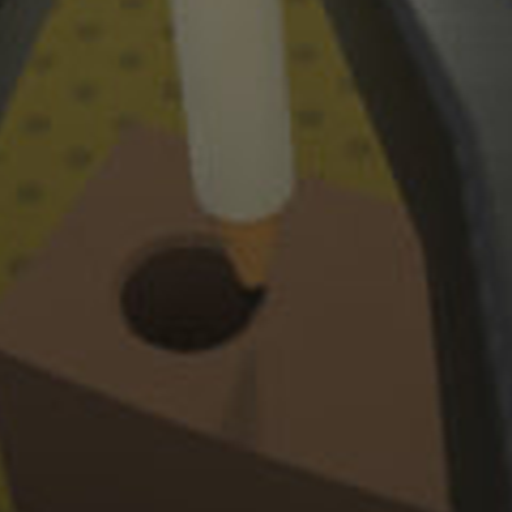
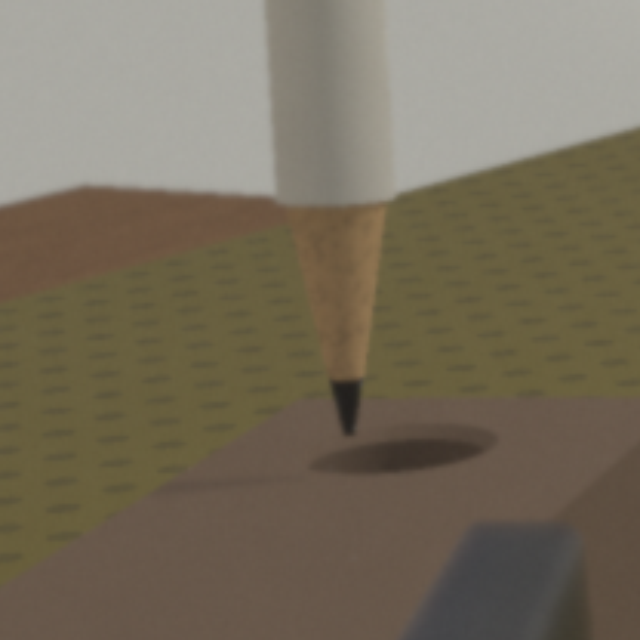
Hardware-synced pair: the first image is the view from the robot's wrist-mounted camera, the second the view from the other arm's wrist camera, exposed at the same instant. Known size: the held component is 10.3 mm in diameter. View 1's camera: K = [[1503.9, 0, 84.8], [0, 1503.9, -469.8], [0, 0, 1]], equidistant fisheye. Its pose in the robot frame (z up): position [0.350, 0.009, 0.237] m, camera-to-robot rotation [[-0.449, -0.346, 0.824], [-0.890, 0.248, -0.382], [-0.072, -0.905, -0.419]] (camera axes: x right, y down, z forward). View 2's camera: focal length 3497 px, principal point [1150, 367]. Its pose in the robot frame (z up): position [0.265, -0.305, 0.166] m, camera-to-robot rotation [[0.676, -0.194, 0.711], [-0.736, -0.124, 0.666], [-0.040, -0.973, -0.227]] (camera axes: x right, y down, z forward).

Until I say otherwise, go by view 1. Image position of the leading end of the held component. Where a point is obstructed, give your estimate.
[256, 304]
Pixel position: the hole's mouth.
[188, 292]
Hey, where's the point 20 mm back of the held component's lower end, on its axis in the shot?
[245, 191]
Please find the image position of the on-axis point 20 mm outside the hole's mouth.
[183, 187]
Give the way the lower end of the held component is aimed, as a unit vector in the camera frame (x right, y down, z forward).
[0.13, 0.92, 0.38]
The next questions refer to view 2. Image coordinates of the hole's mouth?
[395, 448]
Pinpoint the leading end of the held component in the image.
[349, 435]
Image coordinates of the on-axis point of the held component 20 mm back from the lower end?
[336, 211]
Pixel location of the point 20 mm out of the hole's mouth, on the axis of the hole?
[376, 233]
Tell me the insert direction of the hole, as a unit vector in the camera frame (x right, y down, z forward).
[0.04, 0.97, 0.23]
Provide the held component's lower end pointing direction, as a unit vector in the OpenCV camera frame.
[0.02, 0.99, 0.16]
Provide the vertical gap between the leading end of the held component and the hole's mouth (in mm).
3.5
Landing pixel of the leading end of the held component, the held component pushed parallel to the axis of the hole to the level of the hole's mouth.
[352, 473]
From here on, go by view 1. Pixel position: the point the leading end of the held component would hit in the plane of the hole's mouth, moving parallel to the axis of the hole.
[256, 321]
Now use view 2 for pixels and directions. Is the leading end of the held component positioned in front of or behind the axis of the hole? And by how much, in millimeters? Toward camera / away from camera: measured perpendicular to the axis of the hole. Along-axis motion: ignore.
8.1 mm in front
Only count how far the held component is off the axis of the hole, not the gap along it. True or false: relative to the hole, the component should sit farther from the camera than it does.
True
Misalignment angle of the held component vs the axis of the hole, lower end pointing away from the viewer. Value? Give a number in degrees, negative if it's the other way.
-4
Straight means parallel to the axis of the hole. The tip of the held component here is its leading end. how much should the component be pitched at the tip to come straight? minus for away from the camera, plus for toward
-4°
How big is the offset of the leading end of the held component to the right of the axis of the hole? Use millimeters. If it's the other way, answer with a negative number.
-4.0
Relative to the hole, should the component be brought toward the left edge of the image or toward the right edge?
It should be brought toward the right edge.
